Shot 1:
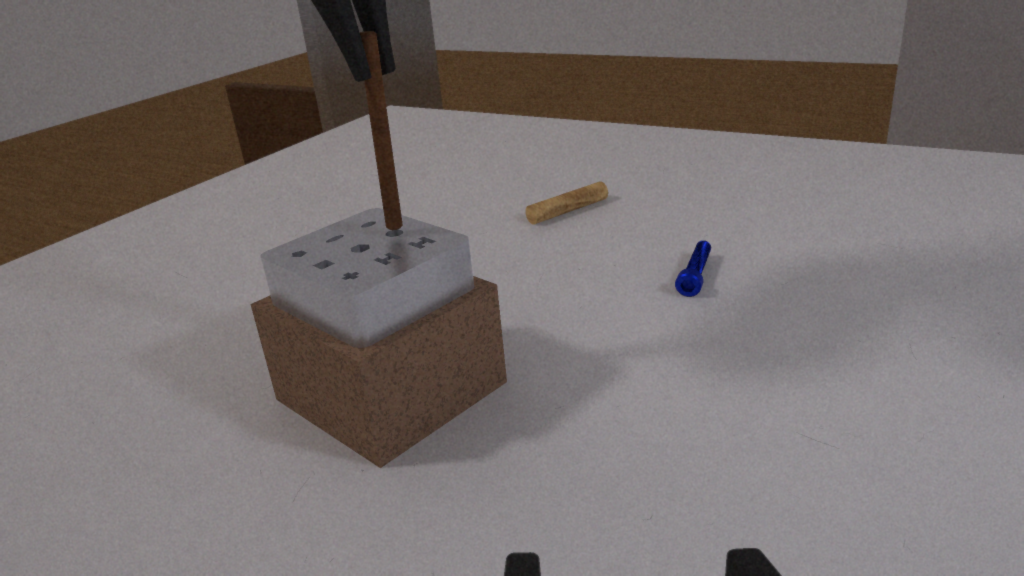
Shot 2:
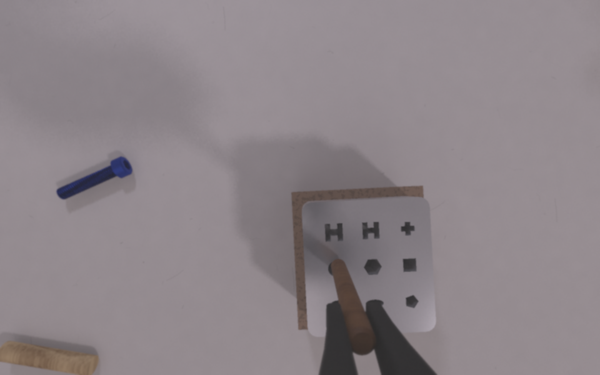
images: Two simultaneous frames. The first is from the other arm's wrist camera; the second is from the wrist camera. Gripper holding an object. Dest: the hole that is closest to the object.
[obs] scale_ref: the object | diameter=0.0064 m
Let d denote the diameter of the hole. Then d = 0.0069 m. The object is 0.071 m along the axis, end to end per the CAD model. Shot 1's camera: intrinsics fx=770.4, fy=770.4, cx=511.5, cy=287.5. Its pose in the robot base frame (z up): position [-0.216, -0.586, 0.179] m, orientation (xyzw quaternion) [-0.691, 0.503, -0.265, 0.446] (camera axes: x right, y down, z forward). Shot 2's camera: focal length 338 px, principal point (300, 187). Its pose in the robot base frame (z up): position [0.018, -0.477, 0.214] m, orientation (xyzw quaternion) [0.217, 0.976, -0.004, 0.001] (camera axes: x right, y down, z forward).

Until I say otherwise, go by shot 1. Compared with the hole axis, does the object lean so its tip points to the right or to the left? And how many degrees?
Left, 1°

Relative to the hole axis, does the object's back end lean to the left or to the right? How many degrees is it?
Right, 1°

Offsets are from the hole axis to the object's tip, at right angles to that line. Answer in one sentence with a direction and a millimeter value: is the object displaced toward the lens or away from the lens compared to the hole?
It is displaced 2.1 mm toward the lens.

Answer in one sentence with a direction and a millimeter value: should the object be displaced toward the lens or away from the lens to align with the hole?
It should be displaced 2.1 mm away from the lens.

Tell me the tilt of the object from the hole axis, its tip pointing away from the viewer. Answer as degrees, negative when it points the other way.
-2

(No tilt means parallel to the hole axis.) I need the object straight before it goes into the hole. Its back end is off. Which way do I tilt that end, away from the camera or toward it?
Toward the camera.
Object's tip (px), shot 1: (394, 227)
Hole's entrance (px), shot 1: (394, 233)
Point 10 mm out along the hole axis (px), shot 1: (390, 208)
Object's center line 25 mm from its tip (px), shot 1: (385, 164)
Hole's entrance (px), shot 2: (335, 268)
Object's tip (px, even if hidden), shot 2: (338, 265)
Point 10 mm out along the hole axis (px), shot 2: (338, 274)
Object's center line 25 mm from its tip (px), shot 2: (343, 282)
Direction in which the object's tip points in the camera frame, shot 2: [0.04, -0.01, 1.00]
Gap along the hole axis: 3.0 mm
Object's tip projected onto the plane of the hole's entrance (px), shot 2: (337, 264)
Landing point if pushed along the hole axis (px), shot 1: (395, 235)
